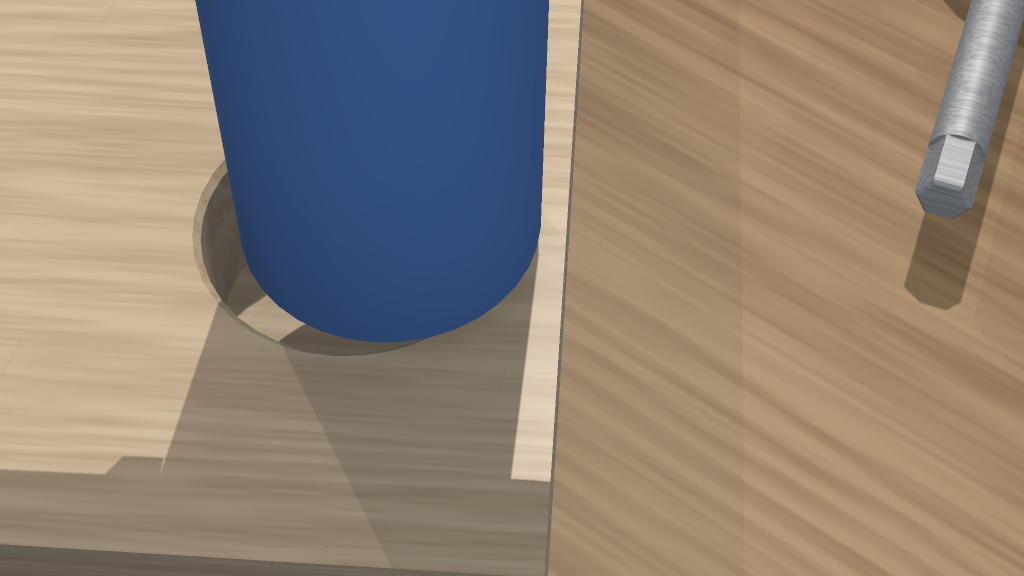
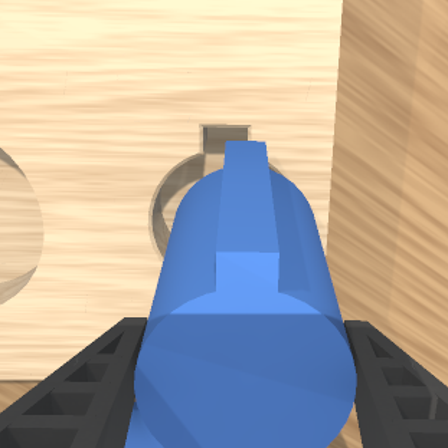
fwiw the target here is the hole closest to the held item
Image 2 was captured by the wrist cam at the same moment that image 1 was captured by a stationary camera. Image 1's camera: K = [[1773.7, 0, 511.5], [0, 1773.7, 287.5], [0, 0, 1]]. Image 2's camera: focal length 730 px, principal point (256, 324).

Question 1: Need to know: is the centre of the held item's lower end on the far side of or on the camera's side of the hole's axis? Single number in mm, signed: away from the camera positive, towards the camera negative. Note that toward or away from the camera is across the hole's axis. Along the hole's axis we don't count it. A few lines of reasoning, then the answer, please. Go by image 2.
Image 2: tip at (244, 236), hole at (225, 226)
Image 1: tip at (390, 218), hole at (353, 223)
Let g be the gap along the axis, d the offset away from image 2's camera, and s the offset to the right in image 2
s ≈ 5.5 mm
In image 2 it looks 2.2 mm out along the axis: 0.32 g + 0.95 d - 0.04 s = 2.2
In image 1 it looks 0.1 mm out along the axis: 0.62 g - 0.76 d - 0.2 s = 0.1
Solving: g = 3.6 mm, d = 1.3 mm
So: 1.3
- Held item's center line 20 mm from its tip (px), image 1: (383, 118)
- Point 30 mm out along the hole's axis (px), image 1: (335, 70)
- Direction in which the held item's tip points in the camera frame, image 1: [-0.01, 0.58, 0.81]
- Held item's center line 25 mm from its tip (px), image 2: (244, 270)
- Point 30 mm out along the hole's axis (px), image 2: (221, 265)
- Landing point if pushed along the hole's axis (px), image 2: (244, 231)
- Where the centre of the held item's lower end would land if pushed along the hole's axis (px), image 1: (392, 234)
